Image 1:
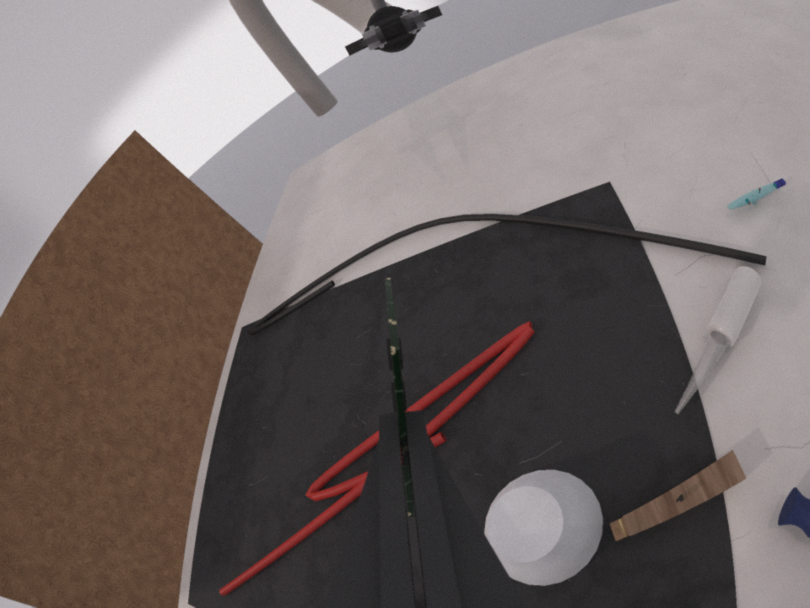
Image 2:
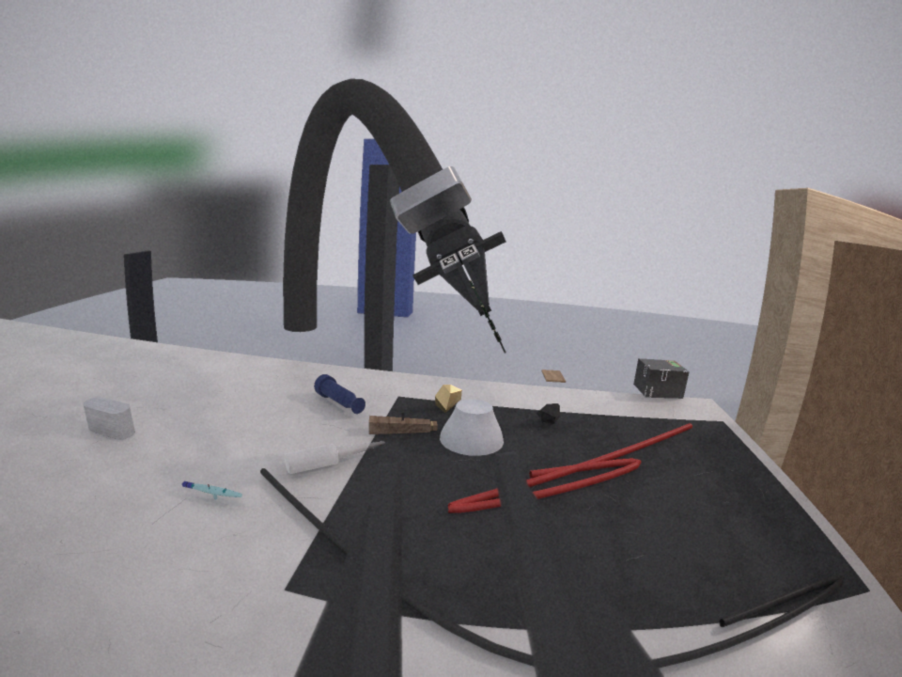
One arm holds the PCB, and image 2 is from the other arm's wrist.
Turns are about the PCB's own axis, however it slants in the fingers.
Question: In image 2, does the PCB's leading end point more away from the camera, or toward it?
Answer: toward
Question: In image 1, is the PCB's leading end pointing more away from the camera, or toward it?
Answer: away
